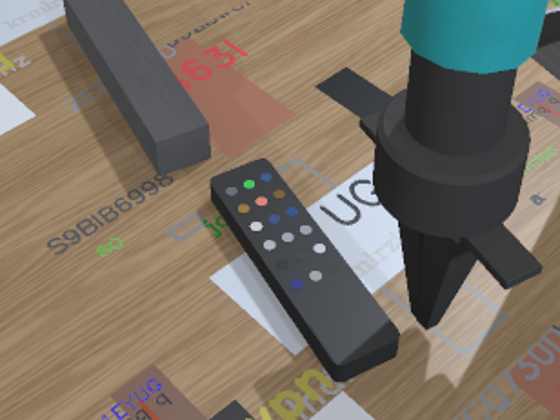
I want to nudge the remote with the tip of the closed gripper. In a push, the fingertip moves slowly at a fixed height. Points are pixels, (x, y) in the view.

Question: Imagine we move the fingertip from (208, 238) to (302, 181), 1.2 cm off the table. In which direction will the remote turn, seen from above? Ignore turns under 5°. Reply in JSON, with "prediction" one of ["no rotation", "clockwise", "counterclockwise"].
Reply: {"prediction": "clockwise"}
